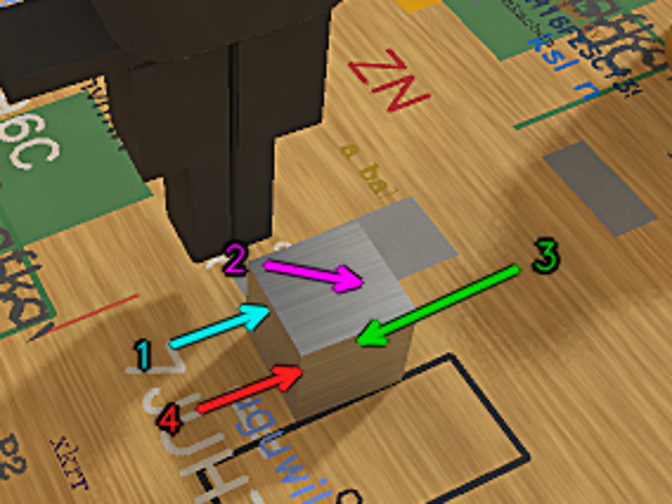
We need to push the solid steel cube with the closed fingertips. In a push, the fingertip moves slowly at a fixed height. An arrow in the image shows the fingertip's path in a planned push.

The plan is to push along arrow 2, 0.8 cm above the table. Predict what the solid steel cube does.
It slides, and turns clockwise by about 20° (seen from above).

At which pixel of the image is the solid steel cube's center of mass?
(326, 322)

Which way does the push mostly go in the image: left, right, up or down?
right

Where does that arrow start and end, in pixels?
From (268, 265) to (357, 282)
